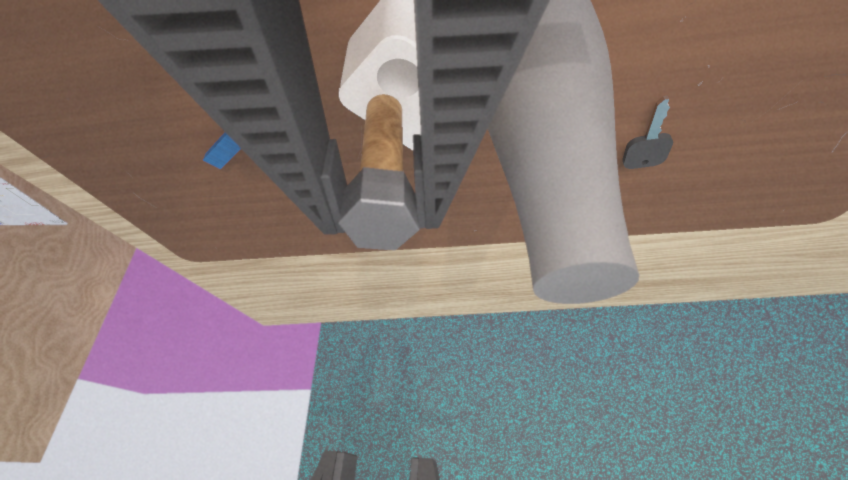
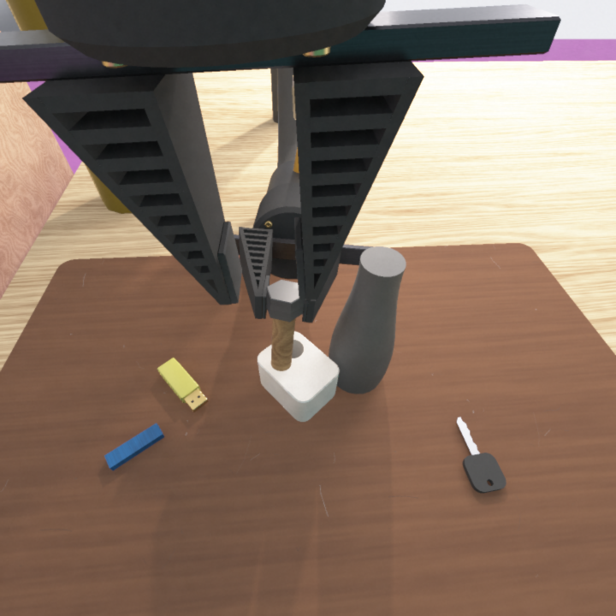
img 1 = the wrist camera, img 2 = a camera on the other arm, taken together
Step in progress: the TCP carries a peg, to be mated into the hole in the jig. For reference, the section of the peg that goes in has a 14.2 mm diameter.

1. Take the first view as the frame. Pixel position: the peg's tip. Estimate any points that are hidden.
(384, 110)
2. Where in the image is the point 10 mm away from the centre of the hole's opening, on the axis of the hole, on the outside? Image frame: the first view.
(398, 97)
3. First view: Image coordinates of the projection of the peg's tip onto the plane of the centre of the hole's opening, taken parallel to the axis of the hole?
(384, 108)
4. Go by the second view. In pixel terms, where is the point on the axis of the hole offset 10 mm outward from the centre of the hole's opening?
(292, 340)
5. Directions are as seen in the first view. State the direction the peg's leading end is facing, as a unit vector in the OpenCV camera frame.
[-0.05, -0.75, 0.66]
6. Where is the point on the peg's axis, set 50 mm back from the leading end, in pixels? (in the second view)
(284, 307)
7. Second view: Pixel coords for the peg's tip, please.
(281, 363)
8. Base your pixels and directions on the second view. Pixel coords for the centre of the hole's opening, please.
(292, 348)
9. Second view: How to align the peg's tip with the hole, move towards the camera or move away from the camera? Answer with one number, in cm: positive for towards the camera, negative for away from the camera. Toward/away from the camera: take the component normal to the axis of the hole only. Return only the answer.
-1.27
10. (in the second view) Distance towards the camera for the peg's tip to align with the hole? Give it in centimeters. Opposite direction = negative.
-1.27
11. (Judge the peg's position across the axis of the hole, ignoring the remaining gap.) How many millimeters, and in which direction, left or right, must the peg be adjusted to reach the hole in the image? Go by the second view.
8.3 mm, right
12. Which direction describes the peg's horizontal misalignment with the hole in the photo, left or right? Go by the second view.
Left
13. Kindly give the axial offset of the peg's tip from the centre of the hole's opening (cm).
0.15 cm
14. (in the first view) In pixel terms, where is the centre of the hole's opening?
(399, 79)
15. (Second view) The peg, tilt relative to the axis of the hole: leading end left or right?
Left
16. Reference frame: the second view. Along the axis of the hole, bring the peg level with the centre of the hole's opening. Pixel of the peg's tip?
(281, 364)
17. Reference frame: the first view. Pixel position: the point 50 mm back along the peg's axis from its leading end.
(380, 197)
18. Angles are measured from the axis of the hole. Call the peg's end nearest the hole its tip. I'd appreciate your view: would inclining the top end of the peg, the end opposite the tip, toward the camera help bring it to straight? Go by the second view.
Yes
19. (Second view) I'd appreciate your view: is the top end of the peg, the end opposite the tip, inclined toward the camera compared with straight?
No
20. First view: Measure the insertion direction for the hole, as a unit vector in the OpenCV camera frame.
[0.01, -0.86, 0.52]
